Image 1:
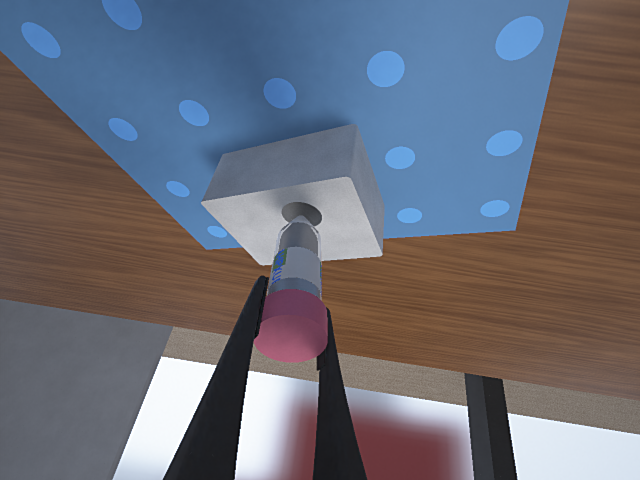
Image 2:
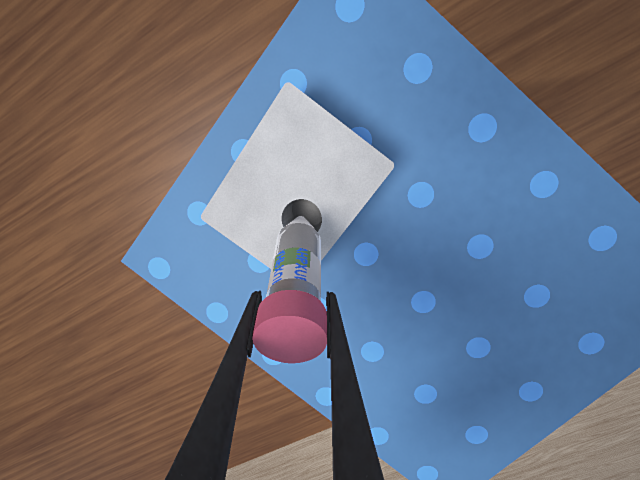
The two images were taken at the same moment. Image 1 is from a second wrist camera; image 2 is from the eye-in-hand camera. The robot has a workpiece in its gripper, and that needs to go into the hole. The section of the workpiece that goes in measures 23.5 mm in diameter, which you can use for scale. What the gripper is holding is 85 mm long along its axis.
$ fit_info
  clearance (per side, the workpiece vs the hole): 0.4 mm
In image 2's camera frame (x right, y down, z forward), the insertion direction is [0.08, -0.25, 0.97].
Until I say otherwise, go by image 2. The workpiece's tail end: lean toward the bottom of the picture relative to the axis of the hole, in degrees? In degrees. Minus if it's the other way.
21
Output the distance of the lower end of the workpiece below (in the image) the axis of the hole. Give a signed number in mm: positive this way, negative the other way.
0.0
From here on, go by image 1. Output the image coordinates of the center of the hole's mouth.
(301, 215)
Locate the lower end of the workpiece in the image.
(301, 219)
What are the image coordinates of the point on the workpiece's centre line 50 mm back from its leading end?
(295, 277)
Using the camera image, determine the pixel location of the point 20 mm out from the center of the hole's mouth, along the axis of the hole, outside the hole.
(295, 243)
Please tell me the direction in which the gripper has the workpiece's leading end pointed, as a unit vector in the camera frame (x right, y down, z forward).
[0.00, -0.58, 0.81]
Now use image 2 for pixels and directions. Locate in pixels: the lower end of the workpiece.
(300, 220)
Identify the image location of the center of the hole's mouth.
(301, 219)
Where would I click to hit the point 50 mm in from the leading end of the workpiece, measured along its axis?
(295, 277)
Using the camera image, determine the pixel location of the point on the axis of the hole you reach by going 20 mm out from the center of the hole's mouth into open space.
(296, 226)
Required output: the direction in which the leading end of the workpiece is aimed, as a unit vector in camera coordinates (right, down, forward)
[0.00, -0.58, 0.81]
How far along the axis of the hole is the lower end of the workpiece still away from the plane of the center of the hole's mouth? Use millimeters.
3.0 mm
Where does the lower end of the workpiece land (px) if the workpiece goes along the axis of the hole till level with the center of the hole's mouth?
(301, 219)
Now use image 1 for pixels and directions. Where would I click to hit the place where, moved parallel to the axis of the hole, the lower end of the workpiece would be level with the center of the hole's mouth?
(301, 215)
